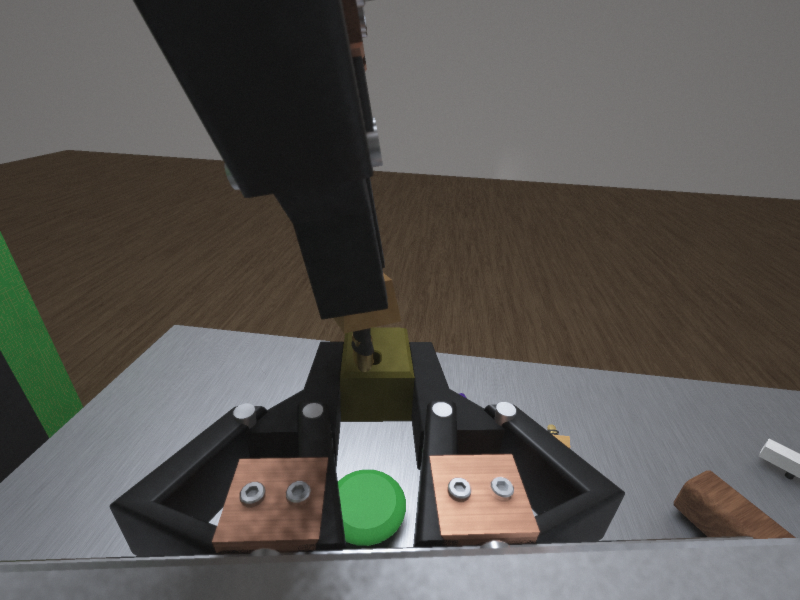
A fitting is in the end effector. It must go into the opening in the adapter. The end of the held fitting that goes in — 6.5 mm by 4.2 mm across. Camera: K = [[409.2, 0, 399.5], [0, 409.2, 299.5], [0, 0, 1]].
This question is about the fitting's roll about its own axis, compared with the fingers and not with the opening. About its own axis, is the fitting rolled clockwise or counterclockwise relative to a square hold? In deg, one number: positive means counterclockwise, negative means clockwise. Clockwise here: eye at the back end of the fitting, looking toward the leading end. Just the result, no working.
20.5
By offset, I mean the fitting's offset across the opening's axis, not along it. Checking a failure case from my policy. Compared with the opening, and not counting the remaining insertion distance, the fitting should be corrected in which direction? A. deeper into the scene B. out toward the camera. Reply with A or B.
A
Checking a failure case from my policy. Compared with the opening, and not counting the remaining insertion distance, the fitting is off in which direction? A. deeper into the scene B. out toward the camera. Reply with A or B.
B
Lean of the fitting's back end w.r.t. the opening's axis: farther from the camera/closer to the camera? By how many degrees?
3.1° farther
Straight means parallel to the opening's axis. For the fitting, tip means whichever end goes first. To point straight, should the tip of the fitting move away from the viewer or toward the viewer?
away
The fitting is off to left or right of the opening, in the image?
Left
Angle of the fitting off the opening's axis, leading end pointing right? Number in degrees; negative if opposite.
3.2
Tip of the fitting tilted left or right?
Right
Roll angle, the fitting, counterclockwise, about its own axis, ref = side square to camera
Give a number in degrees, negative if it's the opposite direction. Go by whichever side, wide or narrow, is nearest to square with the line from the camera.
17.6
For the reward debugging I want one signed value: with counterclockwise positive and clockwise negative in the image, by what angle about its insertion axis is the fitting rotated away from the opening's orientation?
20.4°
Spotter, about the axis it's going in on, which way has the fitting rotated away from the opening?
Counterclockwise
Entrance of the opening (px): (372, 357)
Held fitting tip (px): (363, 366)
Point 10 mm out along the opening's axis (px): (373, 325)
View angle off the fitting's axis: 57.6°
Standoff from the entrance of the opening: 2.6 mm
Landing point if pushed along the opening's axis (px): (363, 375)
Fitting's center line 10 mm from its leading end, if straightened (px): (363, 332)
